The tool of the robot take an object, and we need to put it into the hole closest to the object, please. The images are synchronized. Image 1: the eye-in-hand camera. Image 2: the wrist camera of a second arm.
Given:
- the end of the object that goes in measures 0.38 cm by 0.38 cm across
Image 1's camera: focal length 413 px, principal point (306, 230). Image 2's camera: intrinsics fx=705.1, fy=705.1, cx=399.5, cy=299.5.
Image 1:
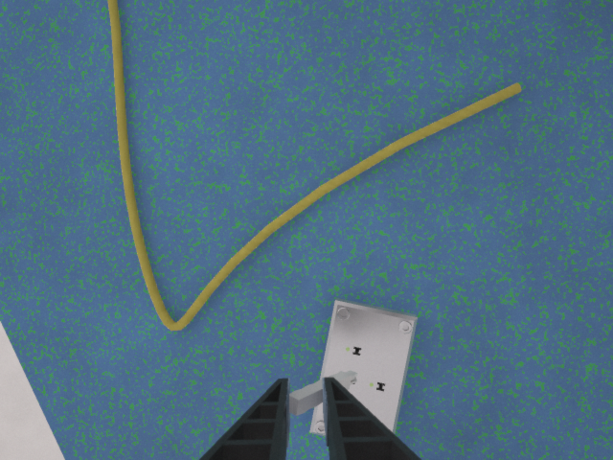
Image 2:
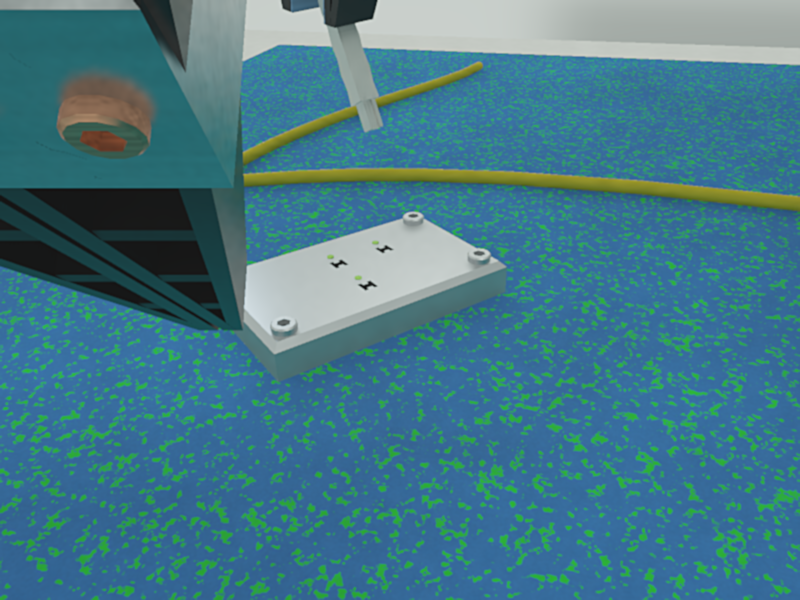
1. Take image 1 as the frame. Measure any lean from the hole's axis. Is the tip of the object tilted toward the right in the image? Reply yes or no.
yes

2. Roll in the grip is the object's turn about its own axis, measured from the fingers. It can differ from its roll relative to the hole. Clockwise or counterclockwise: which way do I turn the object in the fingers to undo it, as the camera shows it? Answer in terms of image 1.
counterclockwise

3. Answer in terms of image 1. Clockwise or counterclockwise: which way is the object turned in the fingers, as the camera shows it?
clockwise

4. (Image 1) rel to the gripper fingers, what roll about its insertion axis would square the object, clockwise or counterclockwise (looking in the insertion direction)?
counterclockwise

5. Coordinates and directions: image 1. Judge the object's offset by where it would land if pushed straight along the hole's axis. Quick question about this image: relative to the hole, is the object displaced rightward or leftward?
It's displaced leftward.

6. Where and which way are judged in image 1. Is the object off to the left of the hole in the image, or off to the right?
It's off to the left.

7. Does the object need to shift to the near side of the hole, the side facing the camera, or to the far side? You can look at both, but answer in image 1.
near

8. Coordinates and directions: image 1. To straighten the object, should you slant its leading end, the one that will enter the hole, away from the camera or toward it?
toward

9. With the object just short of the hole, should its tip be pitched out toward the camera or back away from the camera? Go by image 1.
Out toward the camera

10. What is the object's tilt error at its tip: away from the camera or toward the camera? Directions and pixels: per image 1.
The tip is off by 4° away from the camera.
